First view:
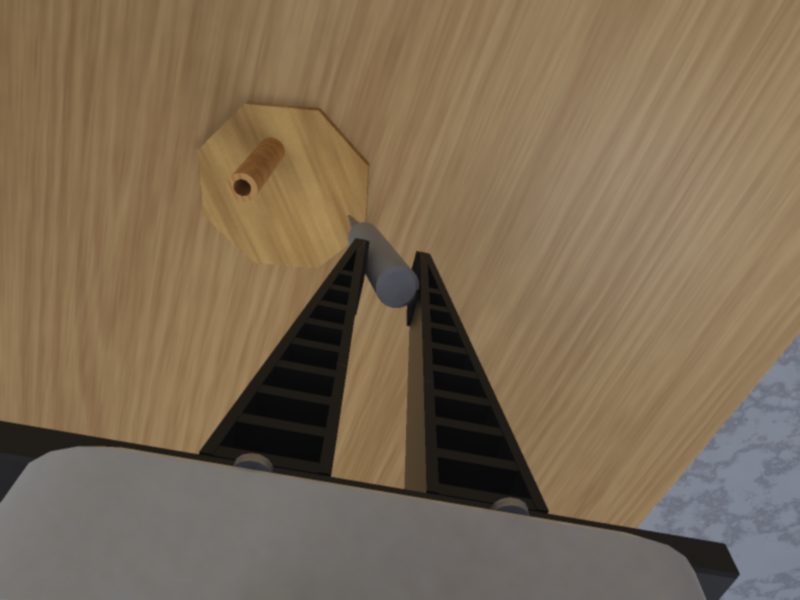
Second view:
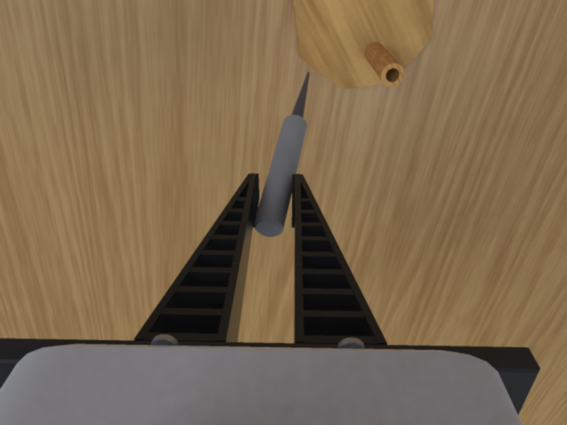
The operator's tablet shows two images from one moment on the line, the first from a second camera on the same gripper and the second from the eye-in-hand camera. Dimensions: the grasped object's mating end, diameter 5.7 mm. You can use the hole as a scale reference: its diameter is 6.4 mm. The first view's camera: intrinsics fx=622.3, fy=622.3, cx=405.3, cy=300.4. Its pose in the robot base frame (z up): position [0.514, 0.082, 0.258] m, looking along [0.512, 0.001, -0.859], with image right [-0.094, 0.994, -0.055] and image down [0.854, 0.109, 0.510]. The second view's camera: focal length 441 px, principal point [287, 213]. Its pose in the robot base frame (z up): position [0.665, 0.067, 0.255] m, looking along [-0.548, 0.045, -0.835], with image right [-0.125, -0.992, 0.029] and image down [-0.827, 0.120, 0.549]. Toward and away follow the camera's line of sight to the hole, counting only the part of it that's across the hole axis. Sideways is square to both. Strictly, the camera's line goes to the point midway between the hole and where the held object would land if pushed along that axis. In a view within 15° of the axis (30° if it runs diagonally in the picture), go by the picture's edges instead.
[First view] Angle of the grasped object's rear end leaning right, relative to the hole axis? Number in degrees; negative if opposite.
6
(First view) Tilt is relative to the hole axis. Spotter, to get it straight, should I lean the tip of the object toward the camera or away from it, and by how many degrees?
Toward the camera, 19°
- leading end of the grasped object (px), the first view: [349, 216]
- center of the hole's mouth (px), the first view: [242, 187]
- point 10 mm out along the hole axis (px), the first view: [234, 198]
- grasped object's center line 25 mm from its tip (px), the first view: [358, 229]
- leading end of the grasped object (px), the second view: [308, 72]
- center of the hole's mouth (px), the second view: [392, 75]
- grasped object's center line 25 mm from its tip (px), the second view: [300, 104]
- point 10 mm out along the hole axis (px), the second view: [397, 81]
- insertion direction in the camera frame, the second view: [-0.03, -0.55, 0.84]
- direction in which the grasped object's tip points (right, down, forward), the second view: [0.17, -0.75, 0.64]
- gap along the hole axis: 0.3 mm
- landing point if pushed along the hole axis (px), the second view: [308, 72]
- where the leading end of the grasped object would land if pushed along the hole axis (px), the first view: [349, 216]
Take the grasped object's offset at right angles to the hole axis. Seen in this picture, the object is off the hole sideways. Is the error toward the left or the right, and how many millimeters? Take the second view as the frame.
Toward the left, 32.9 mm
